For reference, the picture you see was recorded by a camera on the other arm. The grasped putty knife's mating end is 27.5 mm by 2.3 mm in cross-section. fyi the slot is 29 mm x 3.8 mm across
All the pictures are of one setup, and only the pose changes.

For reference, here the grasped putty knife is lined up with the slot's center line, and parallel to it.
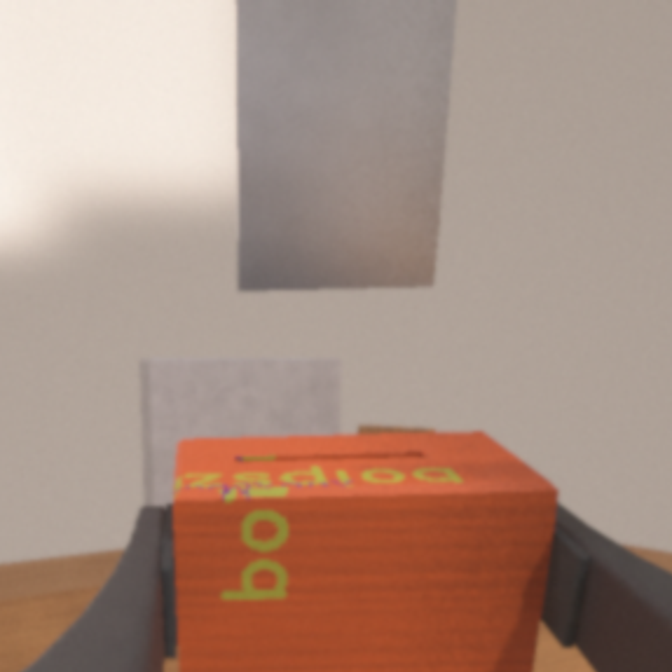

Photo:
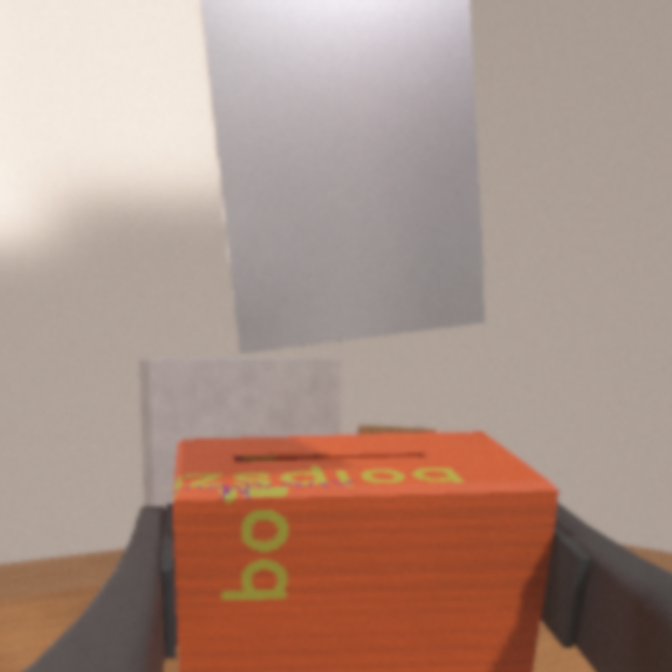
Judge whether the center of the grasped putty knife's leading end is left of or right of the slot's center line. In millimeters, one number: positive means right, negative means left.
3.5
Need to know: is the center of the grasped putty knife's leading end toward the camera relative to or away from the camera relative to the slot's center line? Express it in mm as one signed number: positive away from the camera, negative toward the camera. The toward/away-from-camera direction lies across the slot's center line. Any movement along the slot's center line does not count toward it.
-28.4
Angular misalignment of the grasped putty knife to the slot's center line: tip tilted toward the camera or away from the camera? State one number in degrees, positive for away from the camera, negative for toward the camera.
-9
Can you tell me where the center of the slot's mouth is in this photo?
(329, 455)
